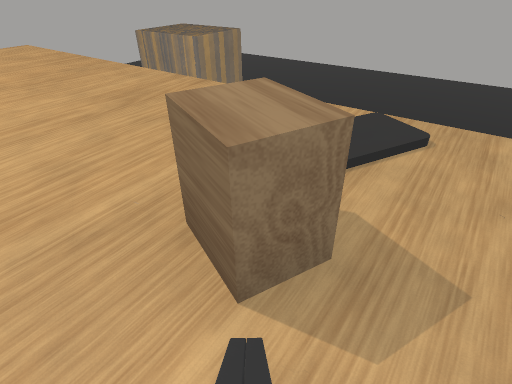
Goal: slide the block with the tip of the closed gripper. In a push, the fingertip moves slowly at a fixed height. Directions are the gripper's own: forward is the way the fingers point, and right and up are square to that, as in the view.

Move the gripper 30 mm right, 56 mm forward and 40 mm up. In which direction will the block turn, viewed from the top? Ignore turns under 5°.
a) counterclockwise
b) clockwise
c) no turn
a
